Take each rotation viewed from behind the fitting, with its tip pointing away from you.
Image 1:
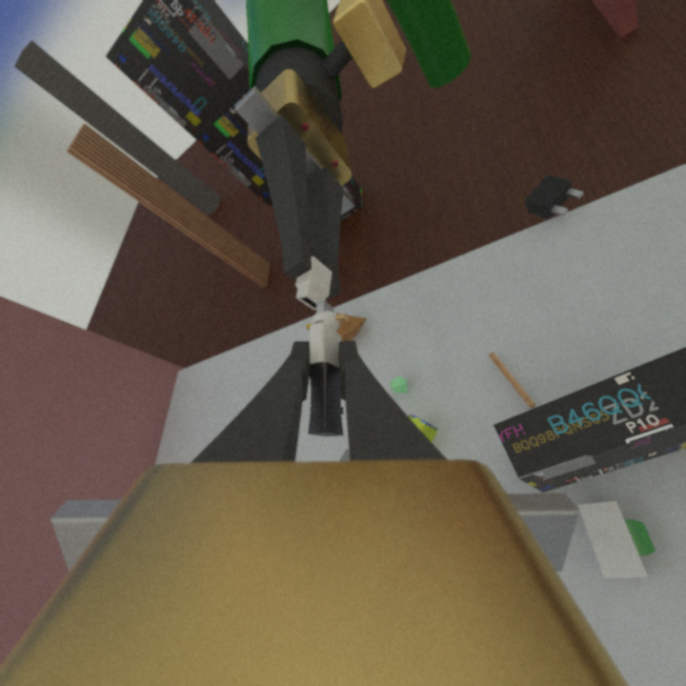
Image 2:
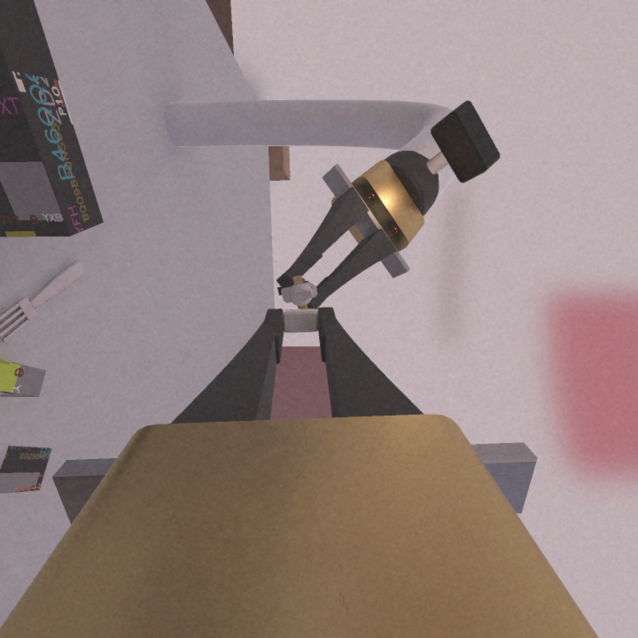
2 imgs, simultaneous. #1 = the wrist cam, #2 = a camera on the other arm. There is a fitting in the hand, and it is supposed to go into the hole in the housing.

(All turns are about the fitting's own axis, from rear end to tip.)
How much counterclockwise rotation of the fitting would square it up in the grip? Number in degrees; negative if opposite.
-27
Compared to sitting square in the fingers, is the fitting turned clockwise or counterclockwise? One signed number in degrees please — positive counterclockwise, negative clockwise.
27
